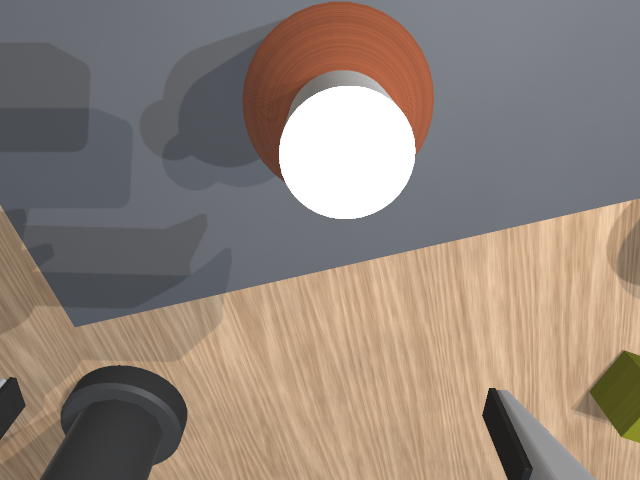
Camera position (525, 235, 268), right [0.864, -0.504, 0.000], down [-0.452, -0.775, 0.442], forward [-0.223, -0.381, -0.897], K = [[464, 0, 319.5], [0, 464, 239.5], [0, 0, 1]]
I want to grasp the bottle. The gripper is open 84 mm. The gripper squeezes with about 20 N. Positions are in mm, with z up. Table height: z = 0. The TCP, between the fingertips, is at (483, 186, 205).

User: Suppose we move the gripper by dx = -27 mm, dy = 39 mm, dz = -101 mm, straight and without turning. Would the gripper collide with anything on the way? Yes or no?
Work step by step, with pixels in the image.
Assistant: Path of the gripper's tip: (254, 396) to (166, 143)
Height above the table: 205 mm to 105 mm
After 76 mm, a finger hits the bottle at (332, 186).
Answer: Yes

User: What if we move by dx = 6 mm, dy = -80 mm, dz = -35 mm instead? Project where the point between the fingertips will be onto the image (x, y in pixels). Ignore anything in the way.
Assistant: (427, 469)

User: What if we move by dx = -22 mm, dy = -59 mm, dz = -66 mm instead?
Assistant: (317, 389)

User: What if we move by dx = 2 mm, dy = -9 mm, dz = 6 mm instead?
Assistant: (285, 450)

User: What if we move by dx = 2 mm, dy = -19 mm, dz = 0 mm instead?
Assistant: (318, 456)
